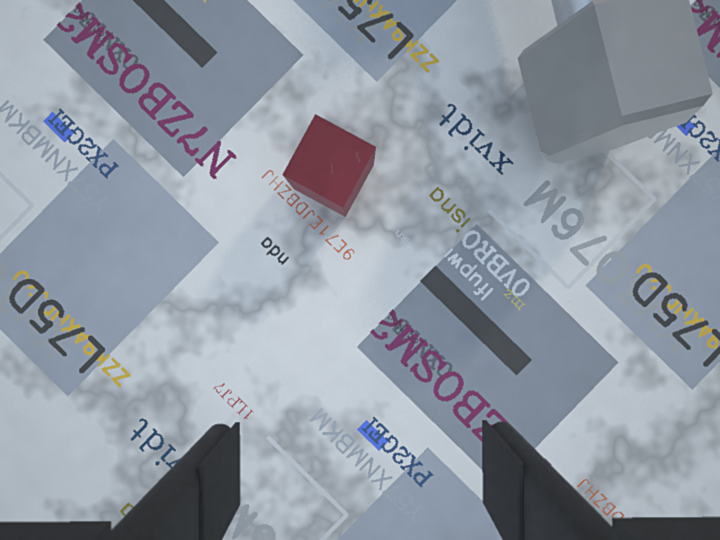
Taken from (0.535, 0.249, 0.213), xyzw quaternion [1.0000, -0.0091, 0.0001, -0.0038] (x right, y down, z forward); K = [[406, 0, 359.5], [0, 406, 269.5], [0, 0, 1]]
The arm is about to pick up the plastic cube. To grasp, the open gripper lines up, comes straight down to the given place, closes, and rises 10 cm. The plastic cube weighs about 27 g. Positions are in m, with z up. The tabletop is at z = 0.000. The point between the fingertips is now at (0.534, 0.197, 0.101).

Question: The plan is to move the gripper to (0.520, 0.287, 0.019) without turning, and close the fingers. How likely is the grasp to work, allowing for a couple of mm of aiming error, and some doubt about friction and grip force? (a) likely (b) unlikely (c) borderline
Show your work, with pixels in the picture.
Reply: Open fingertips: (257, 193) and (395, 192)
Their height above the table: 0.019 m
Way in: clear.
The fingers overlap it by 0.012 m from their tips.
Width at the pads: 0.037 m
Once gripped, the pads press on it about 10° from head-on.
Weight: about 27 g
Center of mass: (331, 169), 0.010 m horizontally from the middle of where it's gripped
The pads can hold that.
Answer: a

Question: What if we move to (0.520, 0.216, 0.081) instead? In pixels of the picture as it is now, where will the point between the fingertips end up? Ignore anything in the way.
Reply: (317, 374)

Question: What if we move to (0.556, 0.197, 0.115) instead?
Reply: (452, 486)

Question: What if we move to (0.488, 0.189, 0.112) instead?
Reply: (174, 515)
